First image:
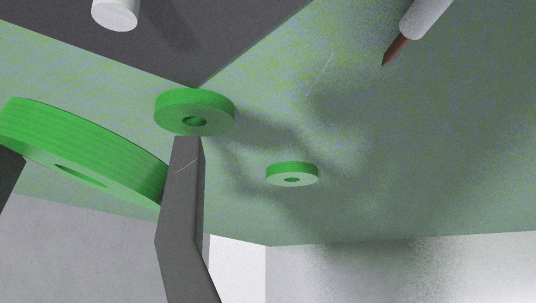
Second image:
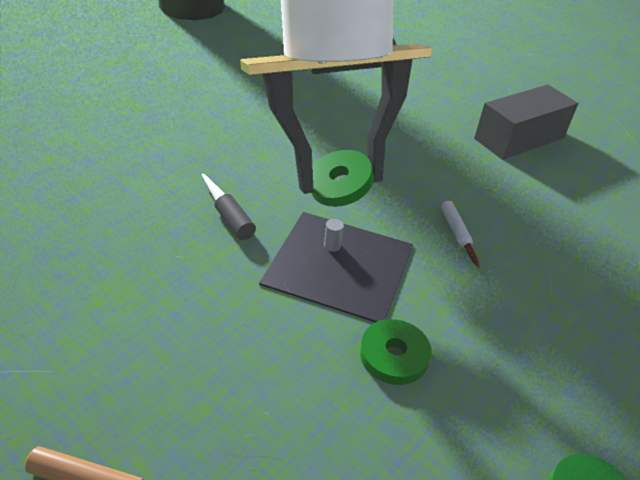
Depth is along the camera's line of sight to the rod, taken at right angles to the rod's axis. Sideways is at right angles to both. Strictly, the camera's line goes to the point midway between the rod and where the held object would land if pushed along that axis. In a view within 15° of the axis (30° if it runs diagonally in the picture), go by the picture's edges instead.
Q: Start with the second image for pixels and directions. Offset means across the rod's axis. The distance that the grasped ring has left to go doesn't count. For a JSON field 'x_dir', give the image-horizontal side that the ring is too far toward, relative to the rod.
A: right
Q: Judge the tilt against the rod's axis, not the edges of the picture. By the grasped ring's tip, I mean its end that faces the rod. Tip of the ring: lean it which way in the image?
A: Left
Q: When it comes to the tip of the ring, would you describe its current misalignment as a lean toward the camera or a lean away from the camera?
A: Away
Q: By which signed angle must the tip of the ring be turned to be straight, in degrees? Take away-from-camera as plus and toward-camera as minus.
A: -9°
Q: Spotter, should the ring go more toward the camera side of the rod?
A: No
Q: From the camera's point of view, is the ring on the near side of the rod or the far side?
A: The near side.
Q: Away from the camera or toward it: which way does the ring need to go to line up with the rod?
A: away
